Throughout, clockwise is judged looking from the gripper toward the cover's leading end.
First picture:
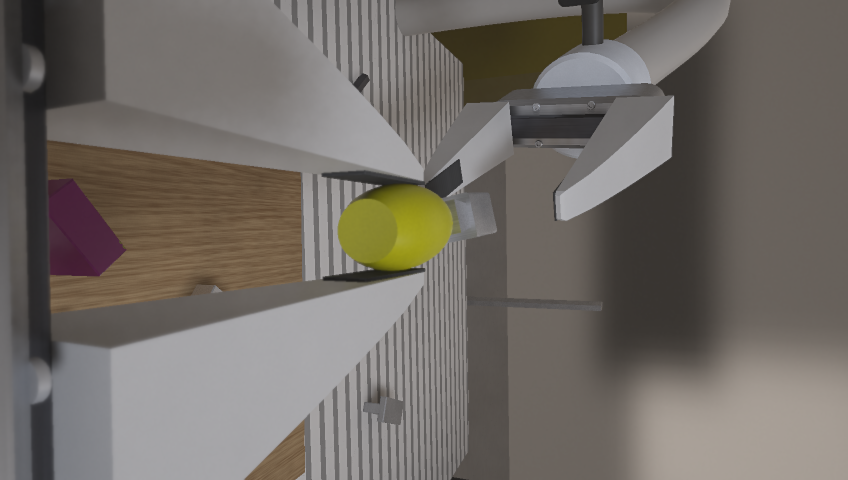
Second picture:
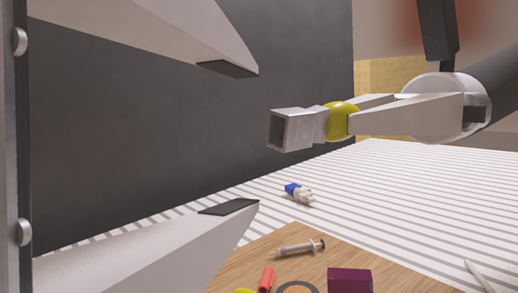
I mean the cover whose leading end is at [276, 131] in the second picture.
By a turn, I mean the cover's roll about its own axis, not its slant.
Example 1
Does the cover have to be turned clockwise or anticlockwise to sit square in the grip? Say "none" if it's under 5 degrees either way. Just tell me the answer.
clockwise

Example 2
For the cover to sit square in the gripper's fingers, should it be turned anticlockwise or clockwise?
clockwise
